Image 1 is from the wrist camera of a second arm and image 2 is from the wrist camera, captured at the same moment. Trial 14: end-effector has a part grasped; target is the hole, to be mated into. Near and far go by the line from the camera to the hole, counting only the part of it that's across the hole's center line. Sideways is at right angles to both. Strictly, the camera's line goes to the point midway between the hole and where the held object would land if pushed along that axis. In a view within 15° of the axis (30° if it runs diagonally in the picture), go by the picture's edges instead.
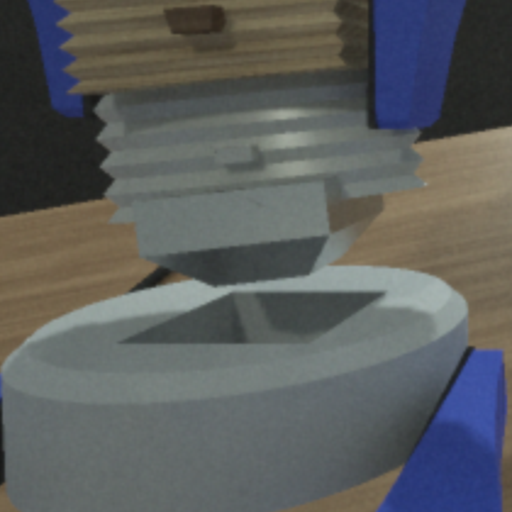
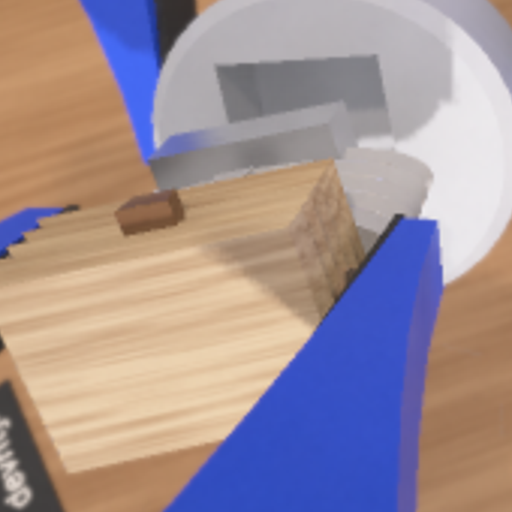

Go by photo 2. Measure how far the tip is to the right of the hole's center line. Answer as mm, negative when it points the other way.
+2.1
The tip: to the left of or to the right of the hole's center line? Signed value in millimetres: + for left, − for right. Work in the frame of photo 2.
-2.1
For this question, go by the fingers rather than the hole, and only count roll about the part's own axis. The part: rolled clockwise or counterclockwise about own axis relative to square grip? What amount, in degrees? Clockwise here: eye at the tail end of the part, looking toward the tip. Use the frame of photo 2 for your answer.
11 deg counterclockwise
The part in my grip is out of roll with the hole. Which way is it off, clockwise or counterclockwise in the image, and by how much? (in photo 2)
Counterclockwise, by 6°.
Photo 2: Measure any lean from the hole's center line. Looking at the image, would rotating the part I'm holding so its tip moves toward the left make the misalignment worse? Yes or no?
Yes
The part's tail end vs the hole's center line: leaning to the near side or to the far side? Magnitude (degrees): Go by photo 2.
4 deg to the near side
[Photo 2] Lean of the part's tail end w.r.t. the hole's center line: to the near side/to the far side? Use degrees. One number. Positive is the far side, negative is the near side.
-4
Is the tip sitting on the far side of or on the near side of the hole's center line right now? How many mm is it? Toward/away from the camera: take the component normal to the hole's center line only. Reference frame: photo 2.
2.5 mm to the far side
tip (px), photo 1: [281, 271]
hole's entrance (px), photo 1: [266, 314]
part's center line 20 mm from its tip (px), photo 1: [262, 128]
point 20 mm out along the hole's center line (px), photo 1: [262, 167]
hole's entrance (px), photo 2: [311, 134]
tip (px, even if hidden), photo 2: [298, 171]
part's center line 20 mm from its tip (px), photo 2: [244, 250]
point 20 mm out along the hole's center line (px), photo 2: [245, 206]
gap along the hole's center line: 5.1 mm
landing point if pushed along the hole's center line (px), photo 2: [313, 154]
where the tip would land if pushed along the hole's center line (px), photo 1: [282, 308]
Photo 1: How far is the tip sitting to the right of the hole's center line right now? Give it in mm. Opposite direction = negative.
+1.9
